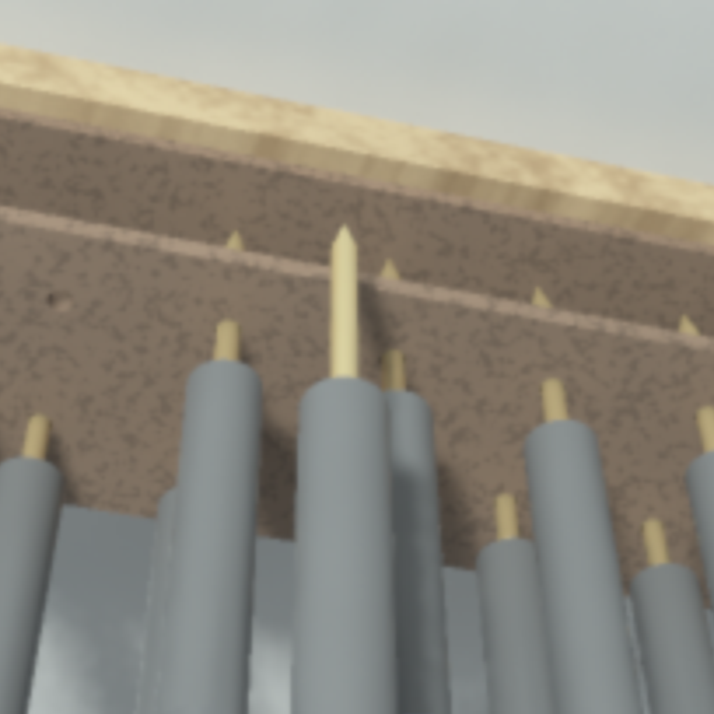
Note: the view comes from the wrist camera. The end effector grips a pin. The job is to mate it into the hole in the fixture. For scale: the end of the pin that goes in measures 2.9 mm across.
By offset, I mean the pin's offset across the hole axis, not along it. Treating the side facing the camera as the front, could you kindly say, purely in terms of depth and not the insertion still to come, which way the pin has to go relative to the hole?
Toward the back
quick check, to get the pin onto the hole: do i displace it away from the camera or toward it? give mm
away from the camera, 18 mm
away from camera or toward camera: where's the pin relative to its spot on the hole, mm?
toward camera, 18 mm
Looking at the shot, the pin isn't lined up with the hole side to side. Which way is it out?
Right
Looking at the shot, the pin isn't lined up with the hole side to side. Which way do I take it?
Left
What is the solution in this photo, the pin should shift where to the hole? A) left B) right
A
